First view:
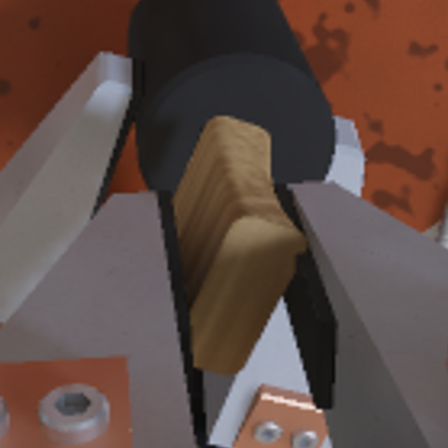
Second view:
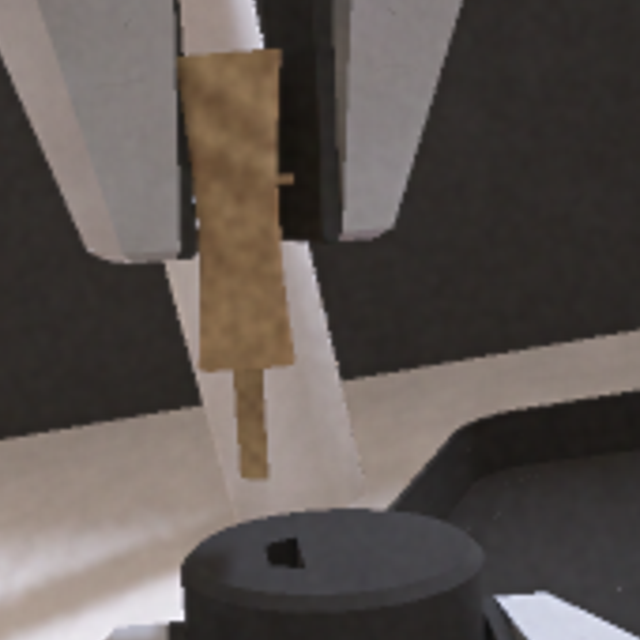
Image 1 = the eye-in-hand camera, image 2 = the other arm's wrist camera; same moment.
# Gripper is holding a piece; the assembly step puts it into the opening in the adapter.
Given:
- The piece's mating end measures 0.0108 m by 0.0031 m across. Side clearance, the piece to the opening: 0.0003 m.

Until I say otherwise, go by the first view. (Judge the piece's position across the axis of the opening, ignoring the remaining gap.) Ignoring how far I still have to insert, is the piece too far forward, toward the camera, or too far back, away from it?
It's too far forward.
